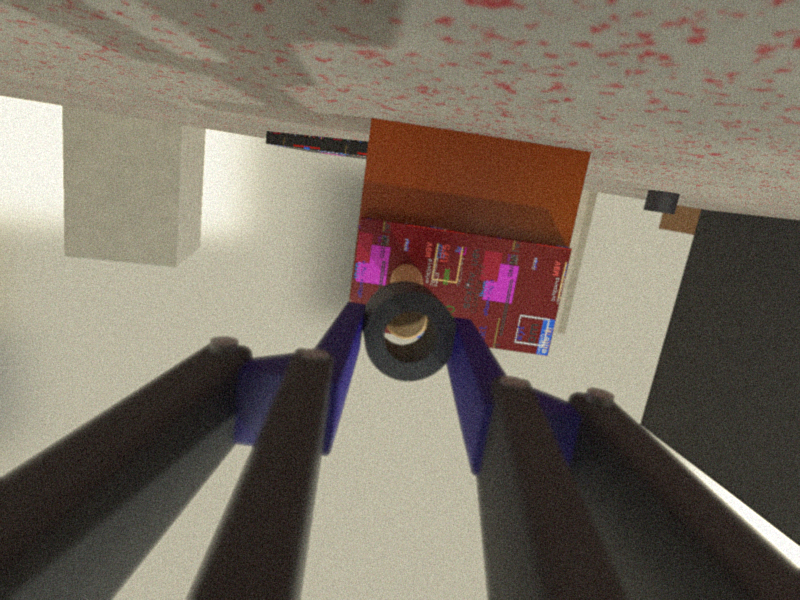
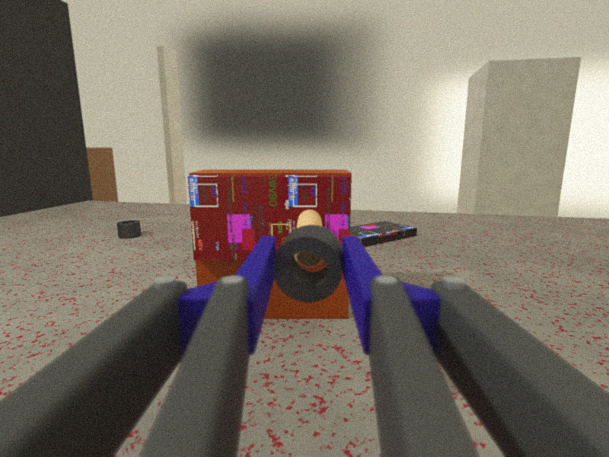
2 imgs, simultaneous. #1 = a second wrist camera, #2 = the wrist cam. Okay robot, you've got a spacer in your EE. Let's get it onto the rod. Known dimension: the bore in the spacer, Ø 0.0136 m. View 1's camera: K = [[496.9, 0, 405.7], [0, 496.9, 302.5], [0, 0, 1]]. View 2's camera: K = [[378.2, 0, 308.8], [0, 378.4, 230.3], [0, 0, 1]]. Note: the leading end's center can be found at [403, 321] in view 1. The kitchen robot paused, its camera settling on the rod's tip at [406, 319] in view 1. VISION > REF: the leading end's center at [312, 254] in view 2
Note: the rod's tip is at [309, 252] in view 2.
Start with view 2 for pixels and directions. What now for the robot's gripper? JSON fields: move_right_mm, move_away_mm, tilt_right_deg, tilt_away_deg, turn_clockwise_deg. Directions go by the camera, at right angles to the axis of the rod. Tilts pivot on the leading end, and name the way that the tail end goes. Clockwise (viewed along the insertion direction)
{"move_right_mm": -0.9, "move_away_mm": -0.1, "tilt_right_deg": 7, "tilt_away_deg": -2, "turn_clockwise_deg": 0}
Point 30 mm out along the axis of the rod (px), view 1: [406, 354]
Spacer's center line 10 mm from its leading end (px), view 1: [407, 330]
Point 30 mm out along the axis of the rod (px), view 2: [309, 279]
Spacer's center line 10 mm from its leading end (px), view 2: [309, 263]
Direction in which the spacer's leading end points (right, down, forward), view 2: [0.12, -0.26, 0.96]
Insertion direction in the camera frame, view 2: [0.00, -0.22, 0.97]
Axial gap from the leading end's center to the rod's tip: 3 mm
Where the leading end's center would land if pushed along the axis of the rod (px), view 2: [312, 252]
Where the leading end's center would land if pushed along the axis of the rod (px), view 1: [403, 318]
